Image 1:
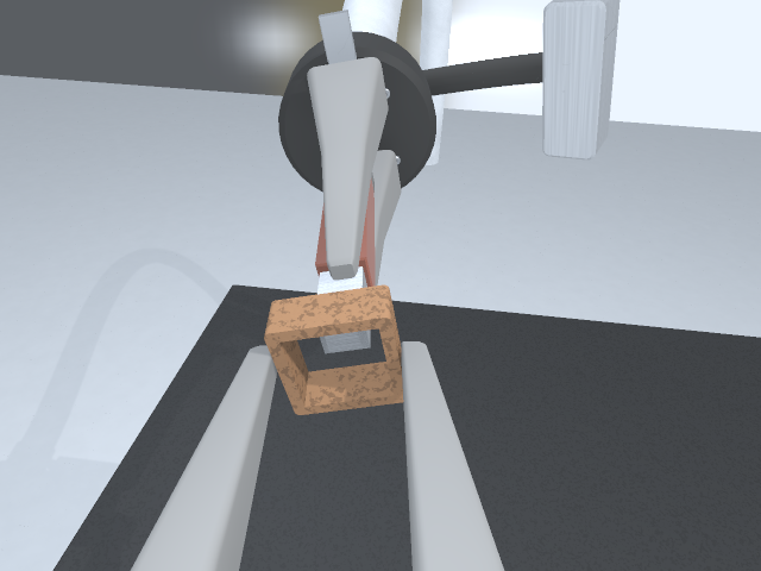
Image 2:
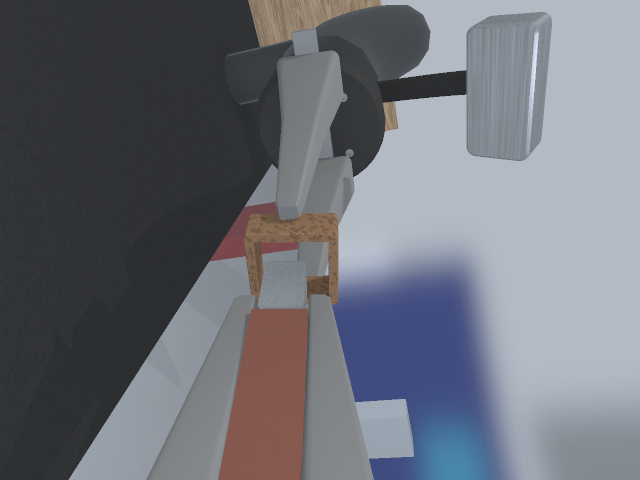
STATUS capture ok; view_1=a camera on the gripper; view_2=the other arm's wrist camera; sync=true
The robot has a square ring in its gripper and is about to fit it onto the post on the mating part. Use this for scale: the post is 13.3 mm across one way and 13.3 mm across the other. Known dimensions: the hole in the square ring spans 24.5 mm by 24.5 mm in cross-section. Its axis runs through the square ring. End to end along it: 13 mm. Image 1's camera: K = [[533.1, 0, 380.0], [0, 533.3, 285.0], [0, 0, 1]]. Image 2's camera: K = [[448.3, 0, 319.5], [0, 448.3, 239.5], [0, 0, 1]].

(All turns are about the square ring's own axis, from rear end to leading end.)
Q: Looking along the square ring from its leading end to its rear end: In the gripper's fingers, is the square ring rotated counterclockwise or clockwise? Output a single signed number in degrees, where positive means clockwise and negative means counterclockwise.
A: 7.5

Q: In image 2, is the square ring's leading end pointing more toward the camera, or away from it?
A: Toward

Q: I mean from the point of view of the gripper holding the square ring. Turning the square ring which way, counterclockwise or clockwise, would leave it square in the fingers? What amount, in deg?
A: 7.5° clockwise

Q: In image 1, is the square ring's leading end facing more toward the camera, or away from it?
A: Away
